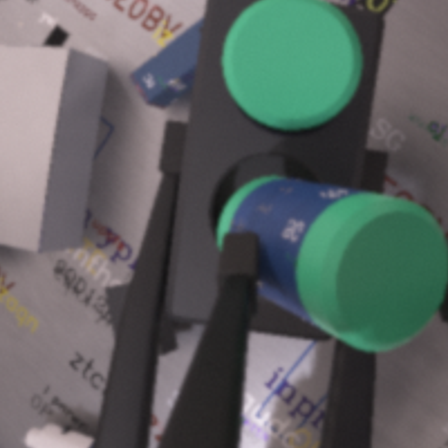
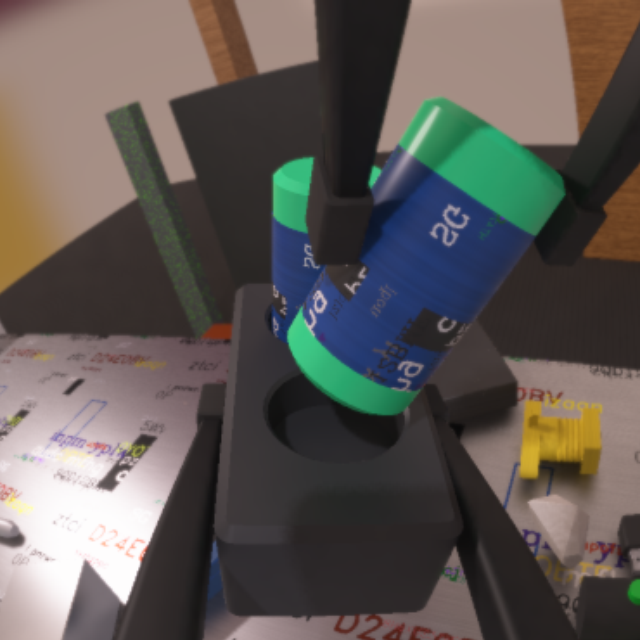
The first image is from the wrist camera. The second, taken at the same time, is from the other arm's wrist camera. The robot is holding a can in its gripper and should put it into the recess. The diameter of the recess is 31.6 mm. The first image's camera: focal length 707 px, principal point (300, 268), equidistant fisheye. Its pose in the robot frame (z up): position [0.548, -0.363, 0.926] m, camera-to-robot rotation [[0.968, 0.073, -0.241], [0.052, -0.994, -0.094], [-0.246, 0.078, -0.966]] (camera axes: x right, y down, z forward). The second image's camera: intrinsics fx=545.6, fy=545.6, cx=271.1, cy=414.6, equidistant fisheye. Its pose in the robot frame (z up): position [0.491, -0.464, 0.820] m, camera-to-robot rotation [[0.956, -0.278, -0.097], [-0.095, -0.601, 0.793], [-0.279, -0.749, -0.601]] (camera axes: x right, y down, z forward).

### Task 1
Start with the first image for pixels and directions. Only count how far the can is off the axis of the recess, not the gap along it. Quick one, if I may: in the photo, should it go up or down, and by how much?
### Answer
Up, 3.3 mm
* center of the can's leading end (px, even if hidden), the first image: (269, 233)
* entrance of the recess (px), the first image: (270, 213)
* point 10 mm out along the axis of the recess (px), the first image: (269, 218)
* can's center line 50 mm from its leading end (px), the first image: (377, 272)
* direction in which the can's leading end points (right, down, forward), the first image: [-0.45, -0.19, 0.87]
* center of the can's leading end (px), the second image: (346, 370)
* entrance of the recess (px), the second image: (337, 408)
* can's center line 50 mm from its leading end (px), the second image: (484, 162)
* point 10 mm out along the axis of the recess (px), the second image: (340, 374)
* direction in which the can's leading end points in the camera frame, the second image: [-0.43, 0.69, 0.58]
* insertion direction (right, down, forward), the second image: [0.00, 0.73, 0.68]
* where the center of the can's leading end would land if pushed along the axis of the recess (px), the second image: (340, 418)
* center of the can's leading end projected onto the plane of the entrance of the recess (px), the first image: (270, 225)

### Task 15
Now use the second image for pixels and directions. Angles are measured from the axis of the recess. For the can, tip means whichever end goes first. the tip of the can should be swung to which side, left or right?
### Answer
right

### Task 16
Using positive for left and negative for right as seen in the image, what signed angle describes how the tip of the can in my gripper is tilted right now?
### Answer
25°

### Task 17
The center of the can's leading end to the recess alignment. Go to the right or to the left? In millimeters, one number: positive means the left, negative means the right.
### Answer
1.1

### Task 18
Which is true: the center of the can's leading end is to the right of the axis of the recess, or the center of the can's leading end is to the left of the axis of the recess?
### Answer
right

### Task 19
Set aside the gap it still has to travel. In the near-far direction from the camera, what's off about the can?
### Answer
It's too near the camera.
